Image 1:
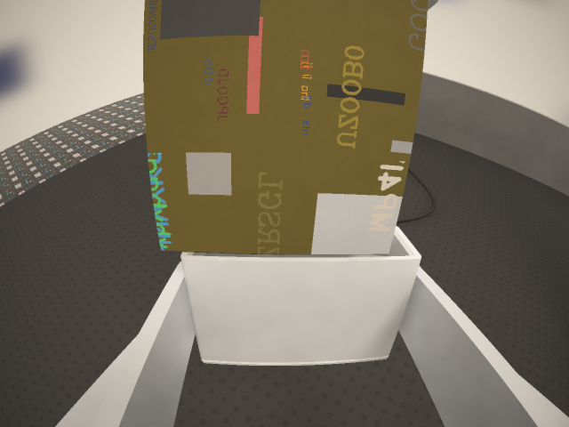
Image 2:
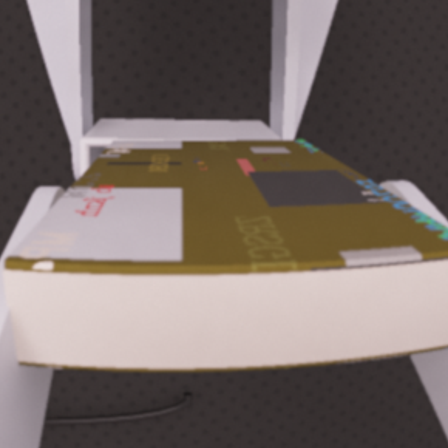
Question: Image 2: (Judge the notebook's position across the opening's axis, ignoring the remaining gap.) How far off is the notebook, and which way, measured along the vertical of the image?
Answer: 3.4 mm toward the top
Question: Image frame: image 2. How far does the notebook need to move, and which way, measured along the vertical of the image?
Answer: 3.4 mm toward the bottom
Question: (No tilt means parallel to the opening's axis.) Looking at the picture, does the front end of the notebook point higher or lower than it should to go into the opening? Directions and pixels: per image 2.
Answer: lower
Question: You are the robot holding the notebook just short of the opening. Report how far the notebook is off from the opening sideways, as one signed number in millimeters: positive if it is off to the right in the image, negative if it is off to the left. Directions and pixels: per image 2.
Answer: +8.0 mm
